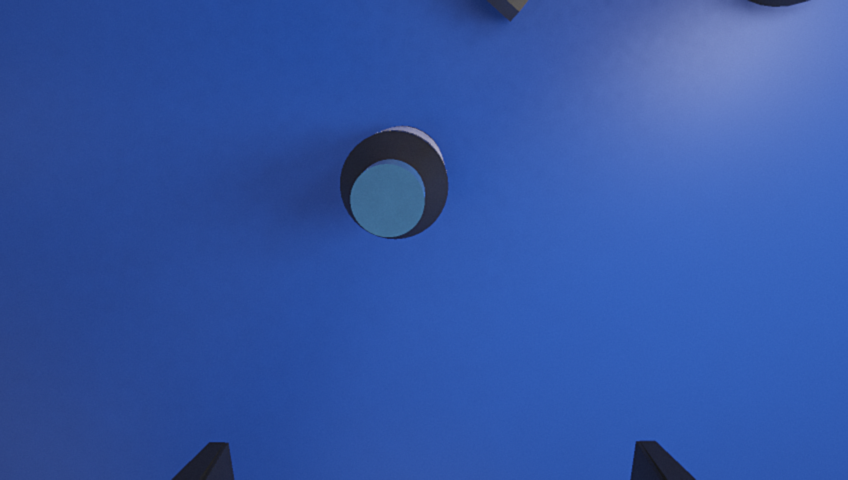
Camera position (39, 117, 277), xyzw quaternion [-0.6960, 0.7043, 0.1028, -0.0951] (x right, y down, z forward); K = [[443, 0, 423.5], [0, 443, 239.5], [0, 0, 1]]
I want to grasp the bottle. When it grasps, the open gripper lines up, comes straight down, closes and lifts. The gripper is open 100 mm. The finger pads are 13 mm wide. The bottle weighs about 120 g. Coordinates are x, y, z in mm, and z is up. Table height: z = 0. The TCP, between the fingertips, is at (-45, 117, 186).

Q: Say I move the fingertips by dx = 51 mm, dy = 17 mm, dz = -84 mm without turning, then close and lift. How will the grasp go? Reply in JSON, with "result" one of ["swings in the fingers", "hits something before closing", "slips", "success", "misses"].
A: {"result": "success"}
